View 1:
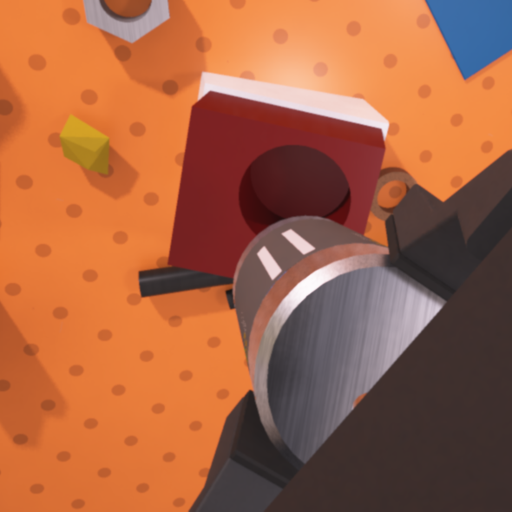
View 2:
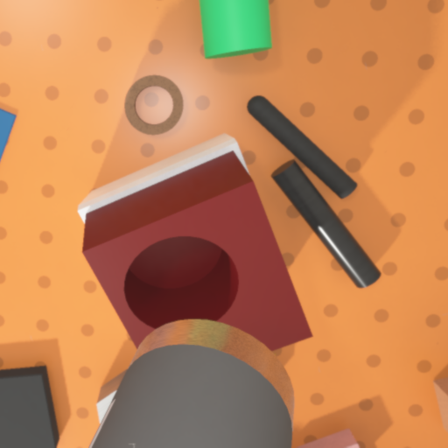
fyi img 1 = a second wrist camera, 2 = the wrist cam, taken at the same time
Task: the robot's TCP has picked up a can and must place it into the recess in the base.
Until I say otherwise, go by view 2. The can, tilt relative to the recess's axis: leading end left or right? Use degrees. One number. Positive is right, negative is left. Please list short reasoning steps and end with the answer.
Leading end at [210, 382]
20 mm back along its center line: [194, 439]
If it were straight, that would be at [225, 444]
The difference has a component of 28.9 px left
At about 4.25 px/mm, that's 28.9 / 4.25 = 6.8 mm
Its rear end leans asin(6.8 / 20) = 20° that way, so its leading end points right
=> 20
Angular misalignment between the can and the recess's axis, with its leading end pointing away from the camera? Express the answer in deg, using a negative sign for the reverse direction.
6
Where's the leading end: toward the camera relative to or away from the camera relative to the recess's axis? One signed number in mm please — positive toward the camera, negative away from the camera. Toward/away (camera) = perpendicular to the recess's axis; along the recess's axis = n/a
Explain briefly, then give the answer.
View 2: leading end at [210, 382], recess at [181, 286]
View 1: leading end at [304, 285], recess at [294, 199]
Let g be the gap along the axis, d the offset away from view 2's camera, and s the offset to the right in view 2
s ≈ 2.3 mm
In view 2 it looks 26.5 mm out along the axis: 0.56 g + 0.83 d - 0.01 s = 26.5
In view 1 it looks 9.0 mm across the axis (right is positive): -0.99 d - 0.17 s = 9.0
Solving: g = 61.4 mm, d = -9.5 mm
=> 9.5
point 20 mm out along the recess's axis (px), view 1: [290, 217]
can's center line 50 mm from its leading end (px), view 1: [338, 327]
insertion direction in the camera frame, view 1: [0.00, -0.31, 0.95]
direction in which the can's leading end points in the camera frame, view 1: [-0.22, -0.03, 0.97]
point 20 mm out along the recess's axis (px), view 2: [188, 318]
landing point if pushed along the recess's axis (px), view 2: [182, 264]
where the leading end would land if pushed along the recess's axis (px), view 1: [314, 213]
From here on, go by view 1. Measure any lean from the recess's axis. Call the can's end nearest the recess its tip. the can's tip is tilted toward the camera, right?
no
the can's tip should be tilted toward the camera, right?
yes
